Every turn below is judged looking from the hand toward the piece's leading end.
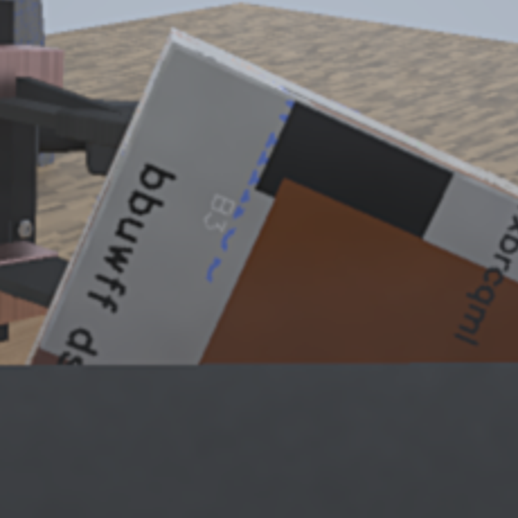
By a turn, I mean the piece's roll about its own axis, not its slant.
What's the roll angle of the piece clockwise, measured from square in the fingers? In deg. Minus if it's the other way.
+26
